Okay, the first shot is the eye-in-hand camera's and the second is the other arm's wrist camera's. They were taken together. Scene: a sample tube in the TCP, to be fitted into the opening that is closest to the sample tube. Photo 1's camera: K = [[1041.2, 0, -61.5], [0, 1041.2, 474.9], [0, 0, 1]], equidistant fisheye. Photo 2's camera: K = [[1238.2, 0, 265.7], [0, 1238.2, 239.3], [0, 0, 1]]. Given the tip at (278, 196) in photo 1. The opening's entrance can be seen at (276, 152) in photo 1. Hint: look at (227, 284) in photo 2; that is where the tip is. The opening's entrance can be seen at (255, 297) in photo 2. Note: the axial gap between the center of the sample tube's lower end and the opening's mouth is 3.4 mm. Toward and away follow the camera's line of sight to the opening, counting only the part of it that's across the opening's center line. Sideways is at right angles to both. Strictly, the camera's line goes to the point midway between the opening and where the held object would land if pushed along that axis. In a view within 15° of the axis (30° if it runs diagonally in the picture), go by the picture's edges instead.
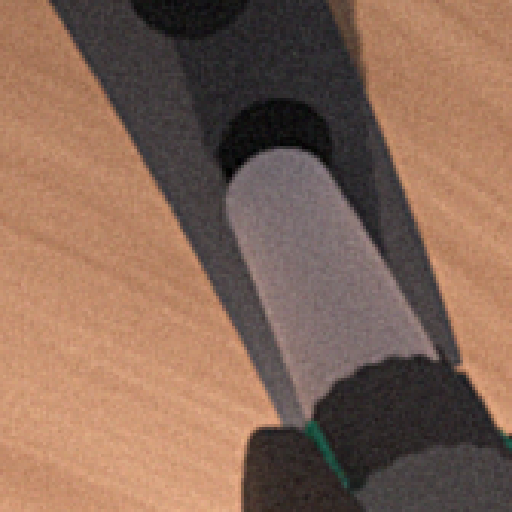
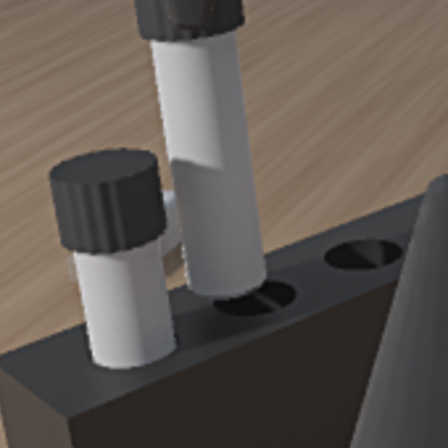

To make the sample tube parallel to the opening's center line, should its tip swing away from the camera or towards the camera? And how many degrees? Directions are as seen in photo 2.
0 deg
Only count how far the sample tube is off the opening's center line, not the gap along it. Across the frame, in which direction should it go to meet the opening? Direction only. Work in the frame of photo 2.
right
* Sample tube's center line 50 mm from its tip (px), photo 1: (401, 454)
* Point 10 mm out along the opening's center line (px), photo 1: (296, 186)
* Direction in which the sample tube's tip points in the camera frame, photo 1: [0.04, -0.67, 0.74]
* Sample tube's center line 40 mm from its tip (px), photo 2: (197, 69)
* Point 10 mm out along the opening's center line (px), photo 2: (248, 247)
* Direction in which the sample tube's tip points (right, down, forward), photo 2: [0.11, 0.92, 0.37]
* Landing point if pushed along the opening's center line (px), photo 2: (229, 301)
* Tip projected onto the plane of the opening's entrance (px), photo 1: (272, 184)
